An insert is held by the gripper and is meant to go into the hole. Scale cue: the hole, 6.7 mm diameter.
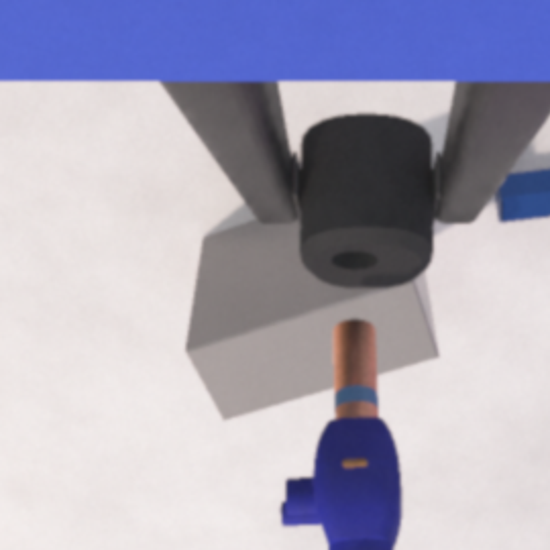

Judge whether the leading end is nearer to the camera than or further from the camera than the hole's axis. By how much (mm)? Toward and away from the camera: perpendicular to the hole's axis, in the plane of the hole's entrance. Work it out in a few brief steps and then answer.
Leading end at (354, 329), hole at (354, 260)
Gap along the axis ≈ 7.7 mm
Pushed straight in, it lands at (354, 279)
Its miss has a component of 18.8 px further from the camera
Scale that way ≈ 2.62 px/mm
Offset = 18.8 / 2.62 = 7.2 mm
Answer: further, 7.2 mm

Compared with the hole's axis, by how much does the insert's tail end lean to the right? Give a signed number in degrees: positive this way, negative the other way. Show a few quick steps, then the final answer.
Leading end at (354, 329)
30 mm back along its center line: (360, 521)
If it were straight, that would be at (353, 530)
The difference has a component of 6.1 px to the right
At about 7.08 px/mm, that's 6.1 / 7.08 = 0.9 mm
Its tail end leans asin(0.9 / 30) = 2° that way, so its leading end points to the left
Answer: 2

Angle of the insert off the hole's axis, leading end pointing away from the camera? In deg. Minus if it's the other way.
11

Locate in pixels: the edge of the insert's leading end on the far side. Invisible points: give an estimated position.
(354, 340)

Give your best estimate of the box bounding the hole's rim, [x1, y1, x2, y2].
[331, 251, 377, 269]

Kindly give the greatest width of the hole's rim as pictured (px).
47 px

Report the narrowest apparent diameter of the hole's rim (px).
18 px

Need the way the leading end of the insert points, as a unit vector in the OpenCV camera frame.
[-0.03, -0.95, 0.32]

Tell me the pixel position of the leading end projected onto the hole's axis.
(354, 313)

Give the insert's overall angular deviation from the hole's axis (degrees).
11°
